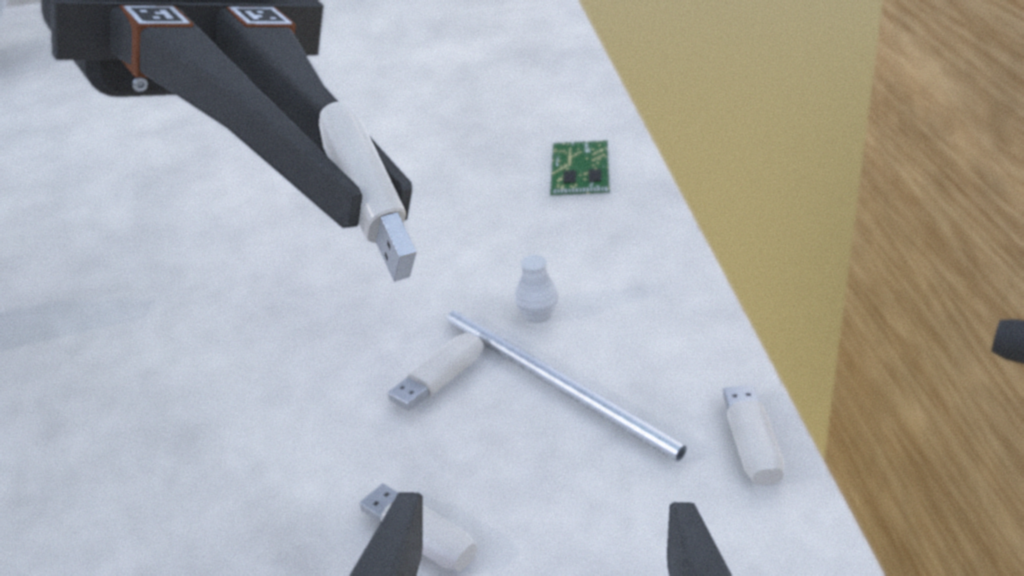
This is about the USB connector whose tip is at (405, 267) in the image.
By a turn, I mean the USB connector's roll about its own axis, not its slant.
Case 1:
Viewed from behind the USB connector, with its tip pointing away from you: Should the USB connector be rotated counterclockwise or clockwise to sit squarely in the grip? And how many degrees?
14° counterclockwise
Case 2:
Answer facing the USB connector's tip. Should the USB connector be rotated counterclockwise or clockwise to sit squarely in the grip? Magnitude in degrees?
14° clockwise
